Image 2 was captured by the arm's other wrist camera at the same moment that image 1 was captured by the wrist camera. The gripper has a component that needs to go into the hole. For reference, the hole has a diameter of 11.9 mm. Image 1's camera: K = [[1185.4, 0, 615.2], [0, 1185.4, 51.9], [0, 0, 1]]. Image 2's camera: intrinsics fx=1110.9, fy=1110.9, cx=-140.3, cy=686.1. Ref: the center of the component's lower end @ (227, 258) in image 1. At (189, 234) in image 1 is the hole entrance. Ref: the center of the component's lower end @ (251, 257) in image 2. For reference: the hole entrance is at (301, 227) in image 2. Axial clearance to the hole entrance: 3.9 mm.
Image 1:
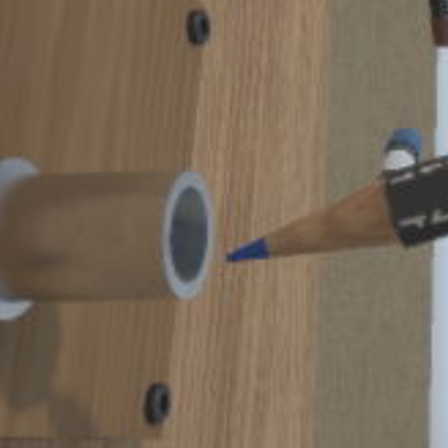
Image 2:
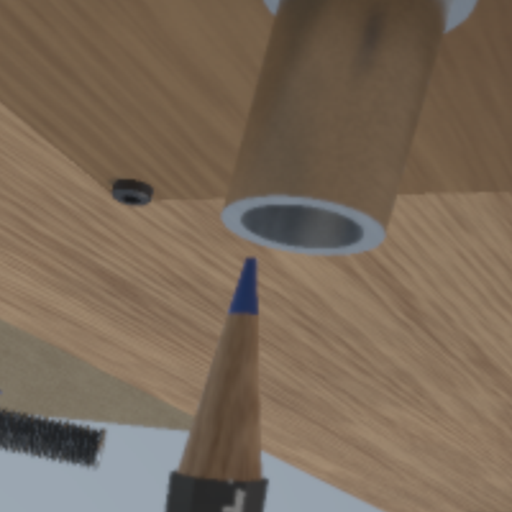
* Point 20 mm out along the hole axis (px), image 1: (350, 231)
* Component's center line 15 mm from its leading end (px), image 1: (344, 225)
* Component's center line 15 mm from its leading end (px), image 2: (228, 410)
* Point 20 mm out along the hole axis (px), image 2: (245, 426)
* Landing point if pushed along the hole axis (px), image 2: (262, 218)
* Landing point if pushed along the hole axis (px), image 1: (196, 259)
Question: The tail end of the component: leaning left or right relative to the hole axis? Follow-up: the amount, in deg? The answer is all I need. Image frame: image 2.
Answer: Right, 7 deg
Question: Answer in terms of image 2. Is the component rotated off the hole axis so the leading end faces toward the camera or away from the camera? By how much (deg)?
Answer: Toward, 14 deg
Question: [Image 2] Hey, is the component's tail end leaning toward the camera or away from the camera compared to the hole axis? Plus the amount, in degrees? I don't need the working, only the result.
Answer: Away, 14 deg
